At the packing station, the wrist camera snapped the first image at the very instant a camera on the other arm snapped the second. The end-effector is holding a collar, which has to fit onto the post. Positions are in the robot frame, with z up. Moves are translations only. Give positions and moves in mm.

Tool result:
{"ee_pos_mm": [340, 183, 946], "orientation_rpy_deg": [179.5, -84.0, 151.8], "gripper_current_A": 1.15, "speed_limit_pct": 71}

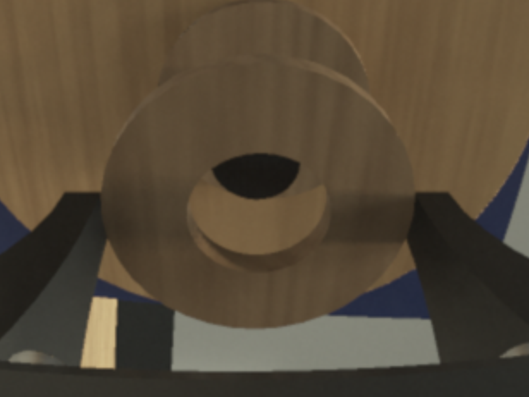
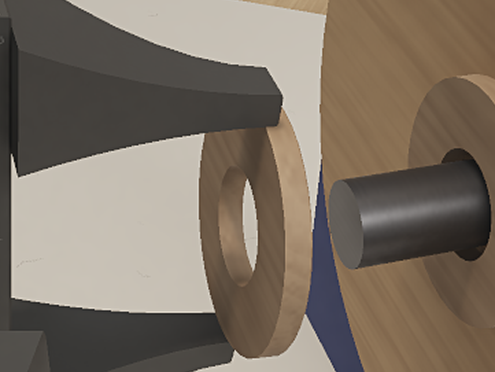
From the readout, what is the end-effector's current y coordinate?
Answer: 183
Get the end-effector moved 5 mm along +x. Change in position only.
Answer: [5, 0, 0]
